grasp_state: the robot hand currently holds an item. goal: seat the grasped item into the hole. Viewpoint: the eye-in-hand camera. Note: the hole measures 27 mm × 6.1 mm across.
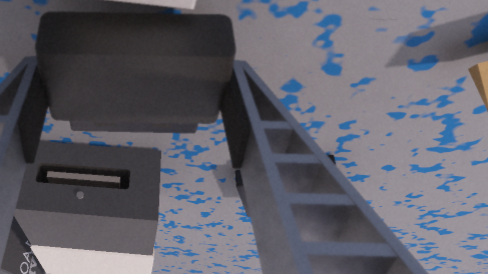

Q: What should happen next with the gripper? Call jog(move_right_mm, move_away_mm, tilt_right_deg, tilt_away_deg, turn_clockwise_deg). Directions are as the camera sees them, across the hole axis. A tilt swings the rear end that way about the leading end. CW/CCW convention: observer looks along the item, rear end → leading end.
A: jog(-13.6, 5.9, 0, 0, 3)
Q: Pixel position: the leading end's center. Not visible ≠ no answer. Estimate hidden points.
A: (133,121)
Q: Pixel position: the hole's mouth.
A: (83,175)
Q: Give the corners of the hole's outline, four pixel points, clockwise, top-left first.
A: (39,162), (130,169), (128,189), (35,182)
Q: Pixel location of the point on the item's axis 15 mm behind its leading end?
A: (134,80)
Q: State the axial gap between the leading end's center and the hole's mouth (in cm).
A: 3.8 cm
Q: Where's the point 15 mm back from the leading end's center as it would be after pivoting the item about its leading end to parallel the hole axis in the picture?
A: (134,80)
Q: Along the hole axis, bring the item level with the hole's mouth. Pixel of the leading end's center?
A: (132,189)
